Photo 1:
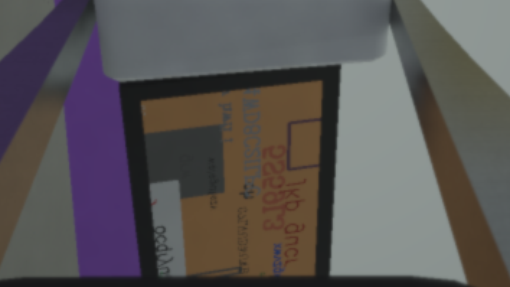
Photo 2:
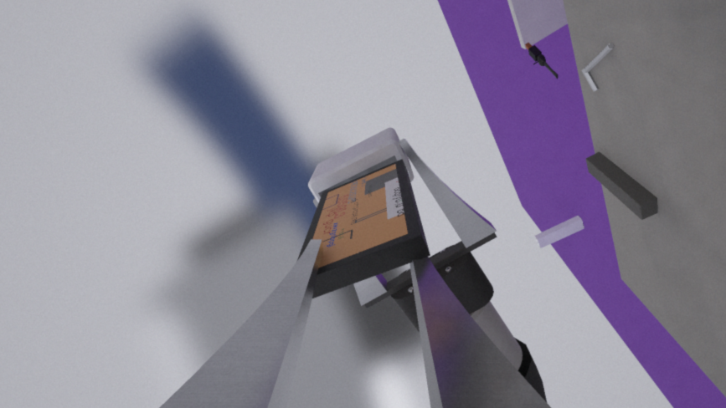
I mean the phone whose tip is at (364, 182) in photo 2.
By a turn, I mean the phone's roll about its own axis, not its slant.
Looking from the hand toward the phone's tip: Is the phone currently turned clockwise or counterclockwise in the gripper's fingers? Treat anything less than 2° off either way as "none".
counterclockwise

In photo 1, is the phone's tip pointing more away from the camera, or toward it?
toward
